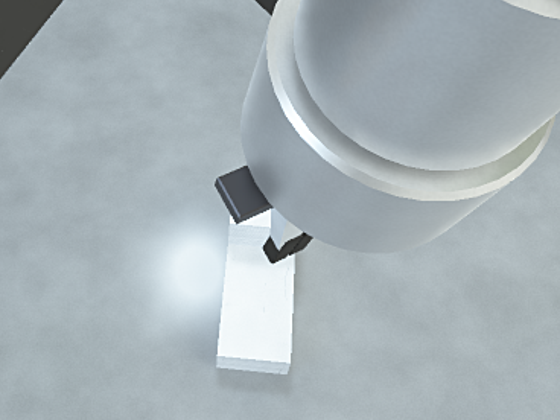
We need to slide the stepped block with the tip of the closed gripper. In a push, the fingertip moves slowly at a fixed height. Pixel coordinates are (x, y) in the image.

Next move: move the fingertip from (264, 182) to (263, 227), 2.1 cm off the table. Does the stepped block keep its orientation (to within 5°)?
Yes.
